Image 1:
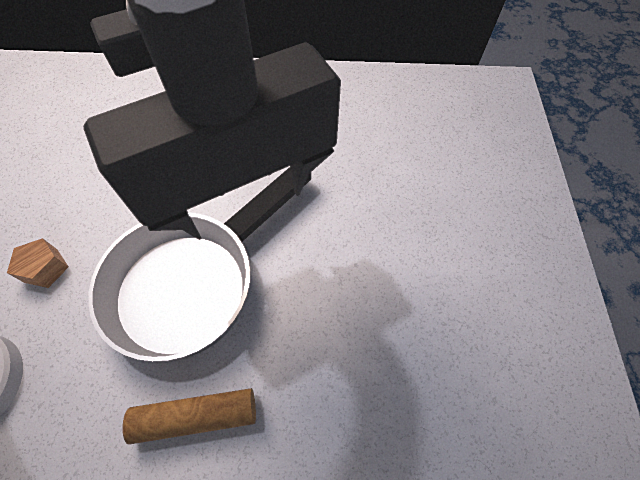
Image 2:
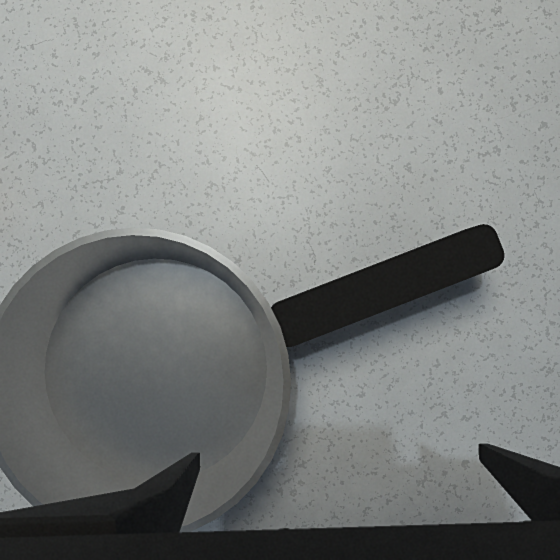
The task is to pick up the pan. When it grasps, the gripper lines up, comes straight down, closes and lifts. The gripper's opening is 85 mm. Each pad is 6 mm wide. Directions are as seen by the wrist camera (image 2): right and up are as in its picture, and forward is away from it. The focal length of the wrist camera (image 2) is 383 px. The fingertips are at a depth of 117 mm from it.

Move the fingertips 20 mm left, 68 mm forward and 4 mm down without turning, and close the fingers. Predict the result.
It swings in the fingers, since they grip too far from its center of mass.

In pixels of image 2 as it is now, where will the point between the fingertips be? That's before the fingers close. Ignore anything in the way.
[275, 398]

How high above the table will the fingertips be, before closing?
27 mm

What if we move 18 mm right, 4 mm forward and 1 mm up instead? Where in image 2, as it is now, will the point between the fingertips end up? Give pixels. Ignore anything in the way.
[393, 445]

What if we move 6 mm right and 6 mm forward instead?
[354, 447]
